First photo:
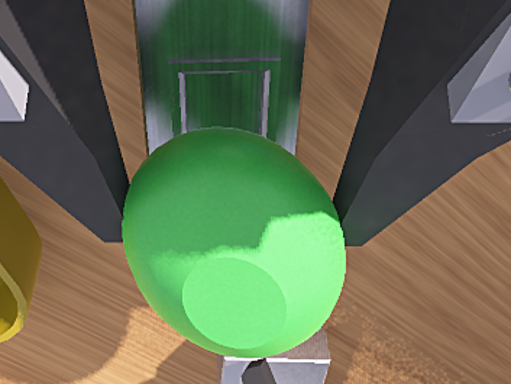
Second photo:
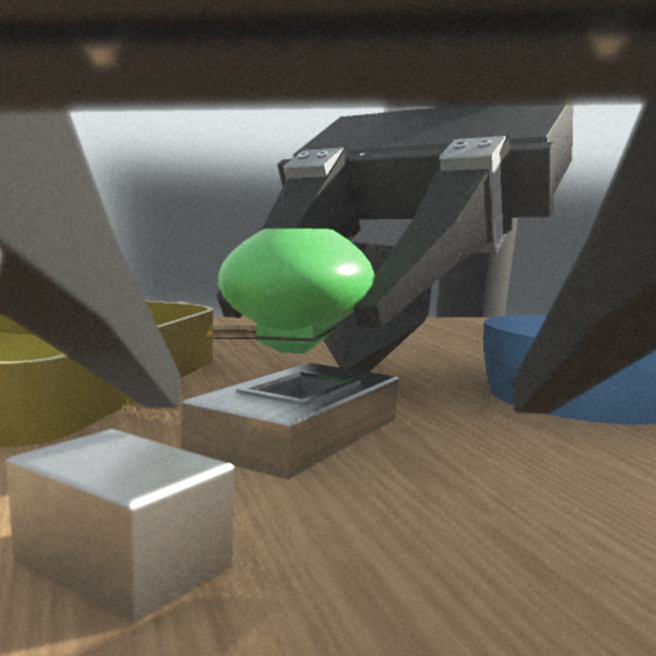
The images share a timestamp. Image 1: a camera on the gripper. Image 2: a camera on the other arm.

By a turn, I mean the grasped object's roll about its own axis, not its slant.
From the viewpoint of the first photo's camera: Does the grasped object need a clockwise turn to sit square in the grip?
yes

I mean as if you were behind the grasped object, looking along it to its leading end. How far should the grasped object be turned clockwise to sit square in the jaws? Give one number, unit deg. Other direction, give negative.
15
